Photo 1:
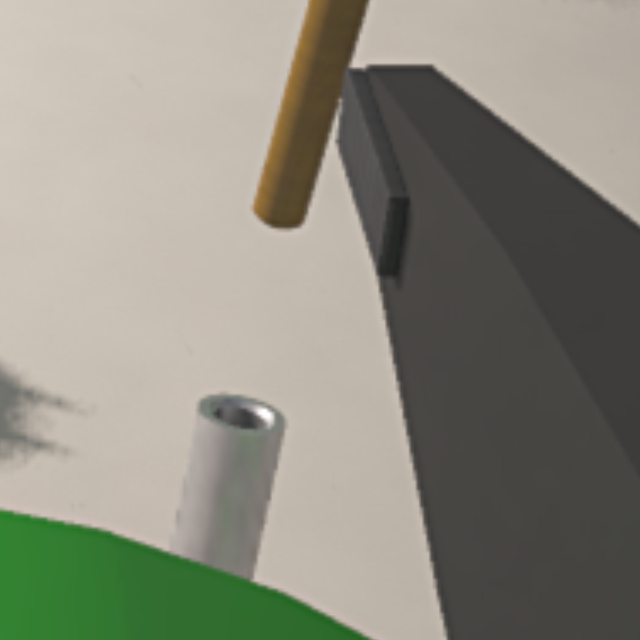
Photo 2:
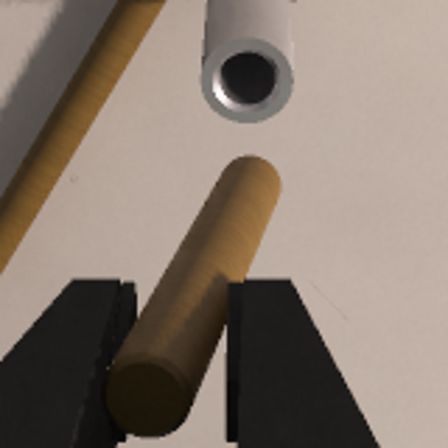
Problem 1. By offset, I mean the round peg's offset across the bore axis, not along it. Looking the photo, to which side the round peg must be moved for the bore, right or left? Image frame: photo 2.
Left

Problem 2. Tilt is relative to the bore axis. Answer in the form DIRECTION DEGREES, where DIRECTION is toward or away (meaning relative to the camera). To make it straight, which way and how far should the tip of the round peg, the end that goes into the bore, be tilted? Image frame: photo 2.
toward 13

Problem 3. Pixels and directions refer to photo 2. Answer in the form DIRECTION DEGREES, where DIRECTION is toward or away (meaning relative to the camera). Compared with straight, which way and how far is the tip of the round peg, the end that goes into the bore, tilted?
away 13

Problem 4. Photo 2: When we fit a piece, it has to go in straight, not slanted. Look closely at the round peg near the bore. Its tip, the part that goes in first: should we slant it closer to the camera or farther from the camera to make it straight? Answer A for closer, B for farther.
A

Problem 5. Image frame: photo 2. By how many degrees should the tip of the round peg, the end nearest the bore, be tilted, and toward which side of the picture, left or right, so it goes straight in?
7° to the left

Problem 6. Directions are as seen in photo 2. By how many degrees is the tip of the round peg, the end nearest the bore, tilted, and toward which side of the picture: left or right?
7° to the right
